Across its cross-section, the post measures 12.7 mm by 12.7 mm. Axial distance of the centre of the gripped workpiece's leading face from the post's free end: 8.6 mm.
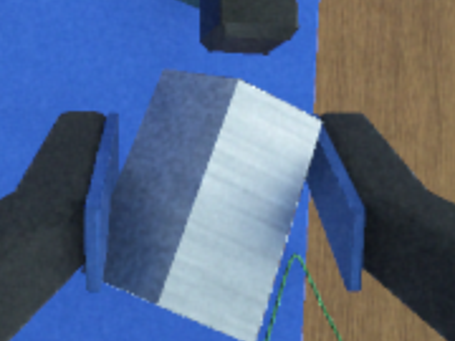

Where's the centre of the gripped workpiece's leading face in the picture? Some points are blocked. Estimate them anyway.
[242, 107]
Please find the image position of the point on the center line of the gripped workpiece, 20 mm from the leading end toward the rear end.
[198, 229]
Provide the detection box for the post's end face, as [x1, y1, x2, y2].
[206, 35, 292, 56]
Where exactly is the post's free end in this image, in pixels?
[248, 46]
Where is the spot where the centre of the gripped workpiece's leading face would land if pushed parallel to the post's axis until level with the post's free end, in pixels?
[240, 55]
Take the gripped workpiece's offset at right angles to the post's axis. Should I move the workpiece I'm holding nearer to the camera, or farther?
I should move it nearer.
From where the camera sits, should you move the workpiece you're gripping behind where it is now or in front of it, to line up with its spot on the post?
In front
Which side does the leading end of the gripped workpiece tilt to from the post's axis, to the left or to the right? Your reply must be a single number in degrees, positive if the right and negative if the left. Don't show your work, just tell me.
20
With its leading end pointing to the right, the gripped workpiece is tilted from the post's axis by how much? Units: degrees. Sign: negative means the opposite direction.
20
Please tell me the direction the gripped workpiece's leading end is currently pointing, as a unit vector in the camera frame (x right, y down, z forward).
[0.36, -0.85, 0.38]
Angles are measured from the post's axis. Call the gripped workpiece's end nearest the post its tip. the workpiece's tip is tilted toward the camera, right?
no
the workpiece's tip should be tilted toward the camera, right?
yes
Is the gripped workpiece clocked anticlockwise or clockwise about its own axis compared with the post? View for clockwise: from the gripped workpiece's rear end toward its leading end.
Clockwise
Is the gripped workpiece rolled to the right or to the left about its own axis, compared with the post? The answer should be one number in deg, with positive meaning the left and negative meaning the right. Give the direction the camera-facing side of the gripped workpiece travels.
-9
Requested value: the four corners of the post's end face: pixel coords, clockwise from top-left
[206, 52], [226, 35], [292, 39], [268, 56]
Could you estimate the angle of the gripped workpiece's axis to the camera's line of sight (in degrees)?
75
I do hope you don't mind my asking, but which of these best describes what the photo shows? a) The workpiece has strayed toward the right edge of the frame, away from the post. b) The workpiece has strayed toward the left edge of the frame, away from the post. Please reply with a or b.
b
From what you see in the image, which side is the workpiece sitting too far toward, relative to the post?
The left
